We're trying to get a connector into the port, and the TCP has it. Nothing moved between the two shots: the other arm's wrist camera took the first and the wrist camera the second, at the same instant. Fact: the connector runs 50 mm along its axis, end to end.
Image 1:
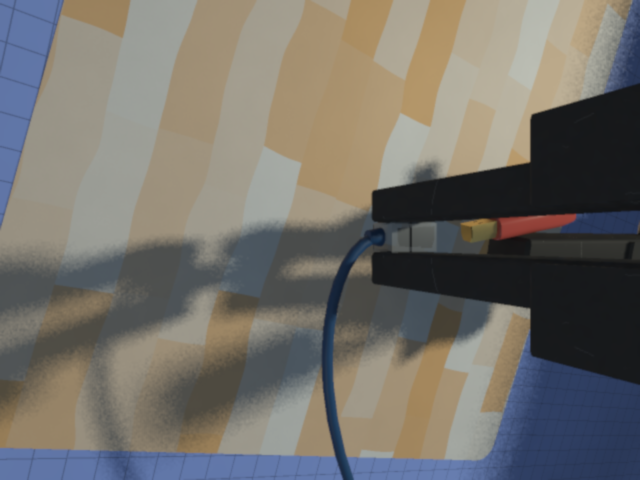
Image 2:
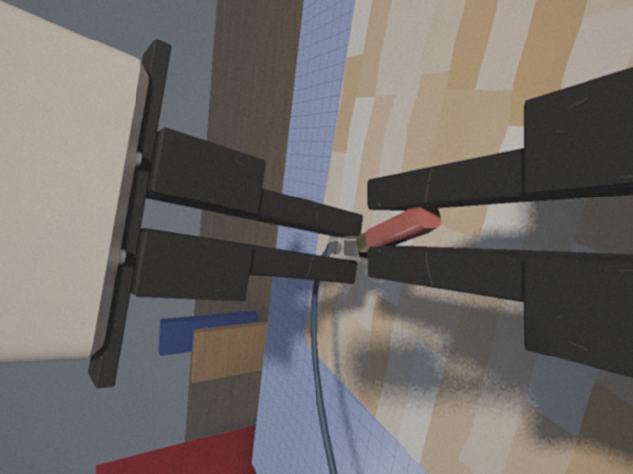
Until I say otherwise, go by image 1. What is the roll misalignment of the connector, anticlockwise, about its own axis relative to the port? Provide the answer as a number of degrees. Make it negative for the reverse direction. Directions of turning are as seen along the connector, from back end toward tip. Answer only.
+9.5
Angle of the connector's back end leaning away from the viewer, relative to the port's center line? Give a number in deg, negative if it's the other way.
-14.5
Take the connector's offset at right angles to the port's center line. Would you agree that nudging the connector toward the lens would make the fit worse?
Yes
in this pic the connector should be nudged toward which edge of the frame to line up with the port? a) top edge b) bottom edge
b
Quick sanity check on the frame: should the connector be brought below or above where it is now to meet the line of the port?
Below
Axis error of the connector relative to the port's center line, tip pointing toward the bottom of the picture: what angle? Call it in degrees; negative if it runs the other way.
+11.1
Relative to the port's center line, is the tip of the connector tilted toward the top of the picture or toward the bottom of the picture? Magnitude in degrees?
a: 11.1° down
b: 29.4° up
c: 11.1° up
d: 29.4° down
a
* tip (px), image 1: (466, 233)
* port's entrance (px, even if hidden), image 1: (426, 237)
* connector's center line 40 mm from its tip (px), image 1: (547, 216)
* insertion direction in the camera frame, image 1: [-0.90, 0.00, -0.43]
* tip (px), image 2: (363, 244)
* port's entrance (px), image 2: (364, 249)
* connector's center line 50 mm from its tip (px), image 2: (430, 216)
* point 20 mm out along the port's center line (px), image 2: (392, 251)
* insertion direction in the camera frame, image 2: [-0.56, -0.01, 0.83]
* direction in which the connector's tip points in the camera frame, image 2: [-0.35, 0.21, 0.91]
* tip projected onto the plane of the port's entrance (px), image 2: (348, 243)
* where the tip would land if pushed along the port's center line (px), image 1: (444, 233)
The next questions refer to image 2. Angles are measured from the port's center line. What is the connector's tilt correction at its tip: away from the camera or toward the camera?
The tip needs 13.7° toward the camera.
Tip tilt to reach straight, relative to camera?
13.7° toward the camera.
